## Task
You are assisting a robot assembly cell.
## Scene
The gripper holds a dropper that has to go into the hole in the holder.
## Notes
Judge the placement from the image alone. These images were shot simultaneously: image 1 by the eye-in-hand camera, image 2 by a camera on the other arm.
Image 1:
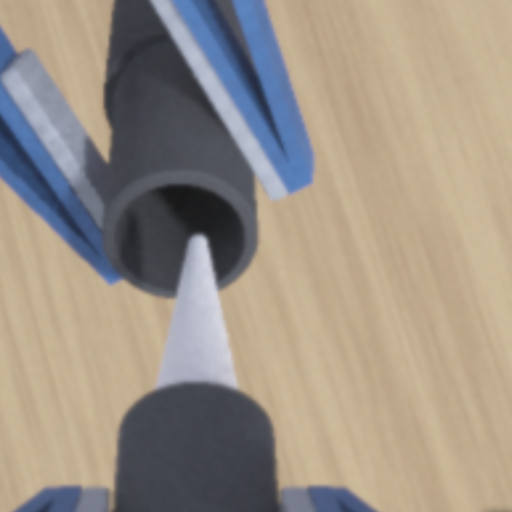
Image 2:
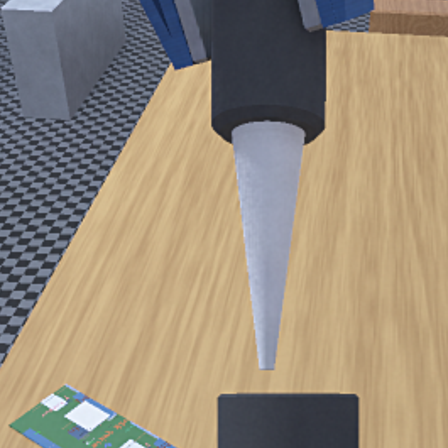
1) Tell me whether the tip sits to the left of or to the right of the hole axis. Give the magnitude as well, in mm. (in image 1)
right, 2 mm
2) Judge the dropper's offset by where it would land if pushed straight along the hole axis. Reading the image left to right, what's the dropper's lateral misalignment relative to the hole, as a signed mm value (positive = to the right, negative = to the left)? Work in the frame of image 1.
+2 mm
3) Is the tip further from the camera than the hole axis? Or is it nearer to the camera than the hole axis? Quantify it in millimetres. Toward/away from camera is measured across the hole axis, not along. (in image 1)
nearer, 2 mm
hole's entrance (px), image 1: (180, 239)
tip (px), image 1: (197, 242)
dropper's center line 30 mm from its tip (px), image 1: (196, 440)
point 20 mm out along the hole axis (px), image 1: (178, 359)
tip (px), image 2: (266, 369)
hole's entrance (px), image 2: (288, 394)
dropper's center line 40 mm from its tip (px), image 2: (268, 44)
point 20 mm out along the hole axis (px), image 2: (288, 231)
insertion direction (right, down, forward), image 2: [0.00, 1.00, -0.03]
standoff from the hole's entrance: 3 mm
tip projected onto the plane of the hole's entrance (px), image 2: (266, 394)
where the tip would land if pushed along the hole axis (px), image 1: (197, 226)
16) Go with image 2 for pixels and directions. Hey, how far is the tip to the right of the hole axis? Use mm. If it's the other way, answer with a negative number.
-3
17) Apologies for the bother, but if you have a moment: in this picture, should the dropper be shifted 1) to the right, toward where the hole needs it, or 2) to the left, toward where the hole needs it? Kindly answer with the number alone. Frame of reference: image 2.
1
